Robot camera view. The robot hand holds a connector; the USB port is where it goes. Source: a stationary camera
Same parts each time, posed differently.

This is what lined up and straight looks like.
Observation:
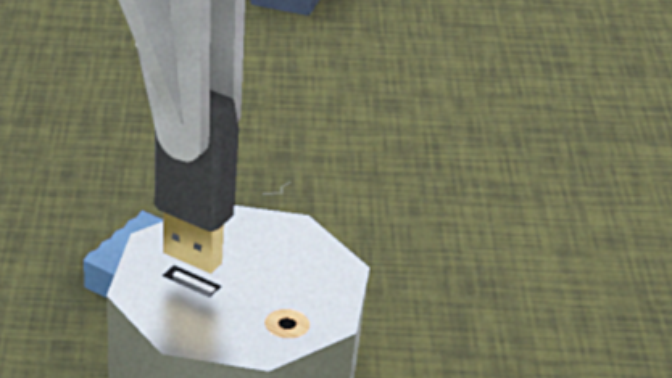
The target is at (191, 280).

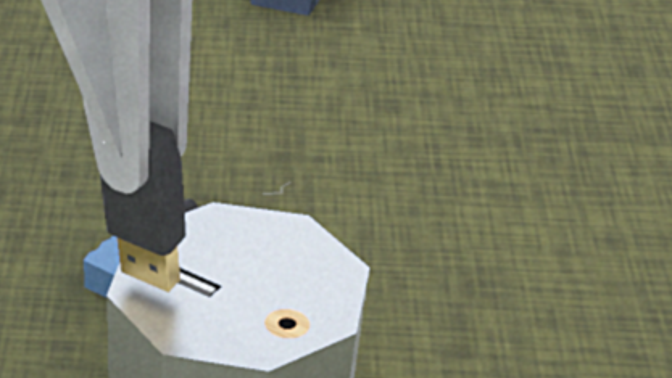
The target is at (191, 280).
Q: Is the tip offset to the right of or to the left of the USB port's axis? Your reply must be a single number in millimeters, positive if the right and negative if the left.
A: -8.4

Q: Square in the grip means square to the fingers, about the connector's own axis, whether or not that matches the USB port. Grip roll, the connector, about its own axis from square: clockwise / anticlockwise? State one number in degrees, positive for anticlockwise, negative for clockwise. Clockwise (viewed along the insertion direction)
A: +4

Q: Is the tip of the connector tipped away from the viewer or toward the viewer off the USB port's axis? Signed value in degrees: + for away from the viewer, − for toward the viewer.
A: +6

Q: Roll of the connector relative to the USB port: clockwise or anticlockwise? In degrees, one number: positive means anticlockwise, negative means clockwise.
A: +2
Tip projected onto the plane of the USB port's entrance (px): (150, 288)
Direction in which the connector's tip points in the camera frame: [0.10, 0.64, 0.76]
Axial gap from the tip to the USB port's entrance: 3.1 mm

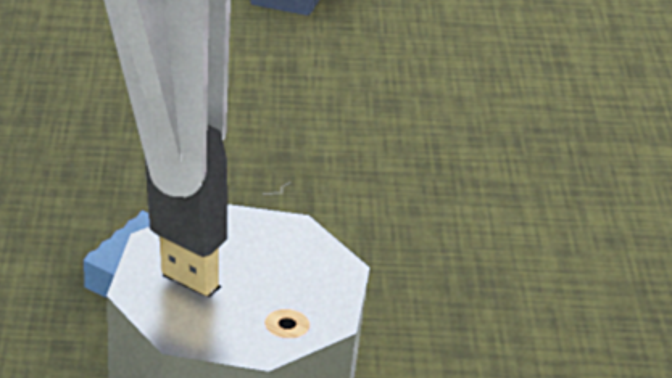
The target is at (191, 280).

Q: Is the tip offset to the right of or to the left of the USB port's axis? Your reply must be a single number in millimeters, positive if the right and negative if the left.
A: -0.4

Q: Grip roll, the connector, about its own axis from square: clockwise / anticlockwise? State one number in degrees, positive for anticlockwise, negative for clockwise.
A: -22

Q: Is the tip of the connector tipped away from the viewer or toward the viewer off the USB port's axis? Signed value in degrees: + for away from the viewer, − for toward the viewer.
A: +4

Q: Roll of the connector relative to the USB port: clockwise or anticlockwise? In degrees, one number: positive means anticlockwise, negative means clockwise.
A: -3
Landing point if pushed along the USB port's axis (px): (189, 285)
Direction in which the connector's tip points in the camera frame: [0.08, 0.67, 0.74]
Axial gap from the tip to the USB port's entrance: 1.9 mm

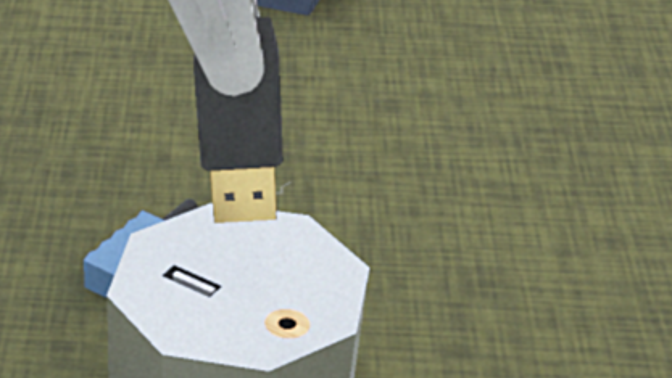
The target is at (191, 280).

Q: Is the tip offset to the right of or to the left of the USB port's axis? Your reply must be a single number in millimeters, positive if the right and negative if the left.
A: +10.0

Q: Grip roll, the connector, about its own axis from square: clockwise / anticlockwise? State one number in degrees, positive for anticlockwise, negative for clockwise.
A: 0

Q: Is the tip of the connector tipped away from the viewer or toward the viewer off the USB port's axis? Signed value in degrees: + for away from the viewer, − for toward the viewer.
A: -8

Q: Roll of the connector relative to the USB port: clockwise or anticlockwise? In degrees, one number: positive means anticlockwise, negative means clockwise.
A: +33
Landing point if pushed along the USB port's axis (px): (239, 308)
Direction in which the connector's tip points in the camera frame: [0.11, 0.81, 0.57]
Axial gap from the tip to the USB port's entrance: 23.0 mm

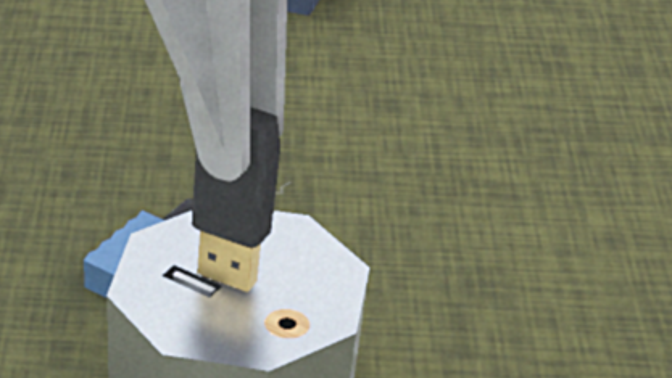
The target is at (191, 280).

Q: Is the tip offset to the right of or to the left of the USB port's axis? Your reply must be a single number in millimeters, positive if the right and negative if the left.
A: +7.2

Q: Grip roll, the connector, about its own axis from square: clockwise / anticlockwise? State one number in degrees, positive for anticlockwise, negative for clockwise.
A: +5

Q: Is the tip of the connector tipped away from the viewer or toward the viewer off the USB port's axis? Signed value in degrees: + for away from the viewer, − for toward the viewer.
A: -3

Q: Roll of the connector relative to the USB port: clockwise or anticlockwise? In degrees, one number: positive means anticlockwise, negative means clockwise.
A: +5
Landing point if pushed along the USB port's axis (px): (226, 281)
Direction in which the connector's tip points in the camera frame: [-0.01, 0.76, 0.65]
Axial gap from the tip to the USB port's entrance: 1.0 mm

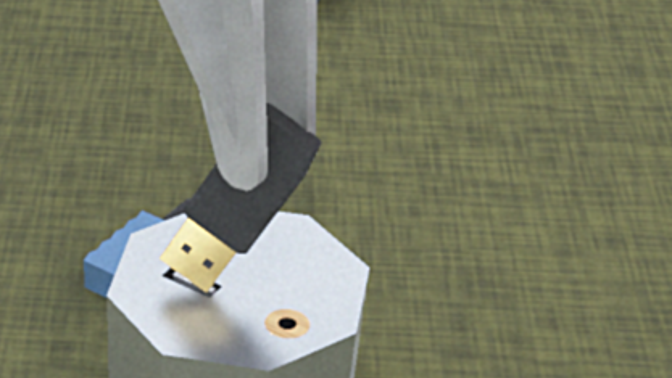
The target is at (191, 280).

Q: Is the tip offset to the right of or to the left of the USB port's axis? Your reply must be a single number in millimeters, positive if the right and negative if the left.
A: -1.4

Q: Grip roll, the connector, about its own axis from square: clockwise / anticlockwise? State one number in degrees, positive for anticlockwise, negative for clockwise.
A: +15

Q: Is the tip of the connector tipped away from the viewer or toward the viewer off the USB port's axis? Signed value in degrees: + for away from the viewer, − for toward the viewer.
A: -7

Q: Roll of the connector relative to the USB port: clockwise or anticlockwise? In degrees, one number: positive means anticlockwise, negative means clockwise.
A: +15
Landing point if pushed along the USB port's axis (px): (184, 287)
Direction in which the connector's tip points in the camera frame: [-0.49, 0.67, 0.56]
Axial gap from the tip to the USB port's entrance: 4.1 mm

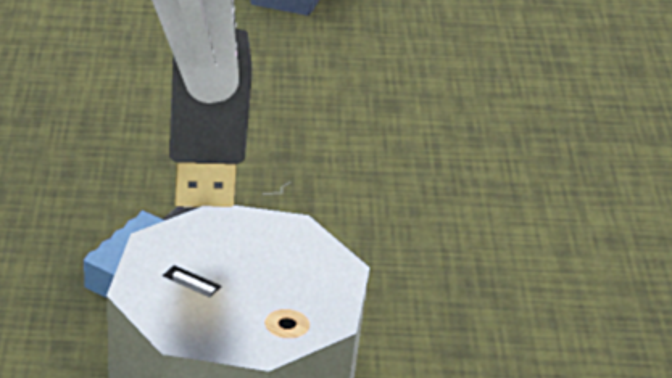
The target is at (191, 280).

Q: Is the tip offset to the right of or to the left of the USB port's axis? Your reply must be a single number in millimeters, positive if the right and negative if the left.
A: +2.0

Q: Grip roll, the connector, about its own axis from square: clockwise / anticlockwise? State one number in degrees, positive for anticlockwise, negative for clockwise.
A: 0

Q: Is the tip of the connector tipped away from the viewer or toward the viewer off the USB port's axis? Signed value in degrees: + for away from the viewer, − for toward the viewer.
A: 0

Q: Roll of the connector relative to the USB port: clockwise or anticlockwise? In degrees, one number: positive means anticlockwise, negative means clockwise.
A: +34
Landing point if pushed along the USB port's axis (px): (202, 240)
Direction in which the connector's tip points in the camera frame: [0.00, 0.72, 0.69]
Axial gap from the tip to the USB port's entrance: 10.4 mm

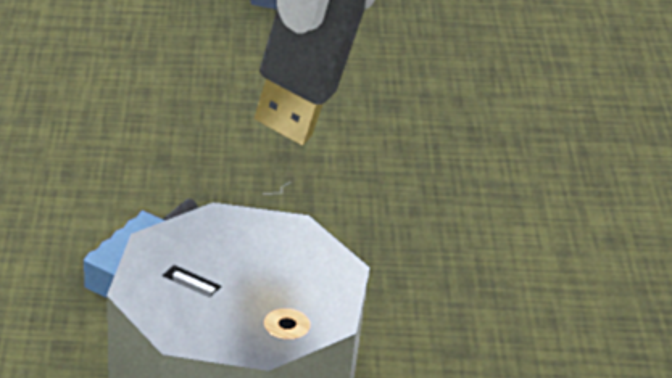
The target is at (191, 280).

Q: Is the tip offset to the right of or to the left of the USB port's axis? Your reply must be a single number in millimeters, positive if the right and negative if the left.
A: +17.0

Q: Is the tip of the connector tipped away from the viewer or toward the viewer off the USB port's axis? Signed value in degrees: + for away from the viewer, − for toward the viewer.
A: +6

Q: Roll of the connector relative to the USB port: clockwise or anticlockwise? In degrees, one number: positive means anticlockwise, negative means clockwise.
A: +3
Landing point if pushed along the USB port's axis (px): (276, 208)
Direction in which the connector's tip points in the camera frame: [-0.14, 0.63, 0.76]
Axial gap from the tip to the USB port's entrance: 21.0 mm
